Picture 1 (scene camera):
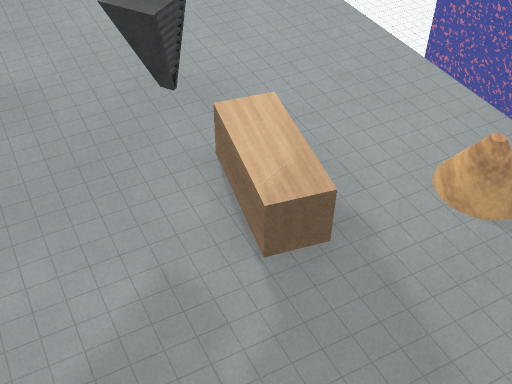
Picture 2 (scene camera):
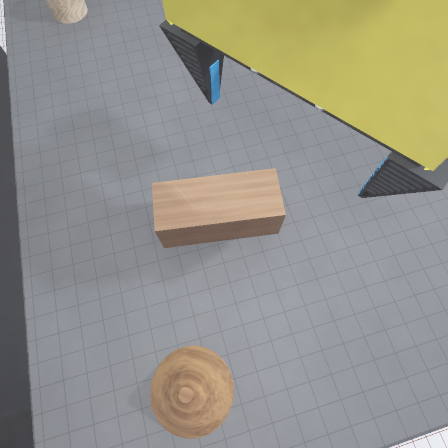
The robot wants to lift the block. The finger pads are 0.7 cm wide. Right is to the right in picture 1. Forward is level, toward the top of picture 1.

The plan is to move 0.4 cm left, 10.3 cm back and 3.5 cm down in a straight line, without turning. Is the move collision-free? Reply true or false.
true
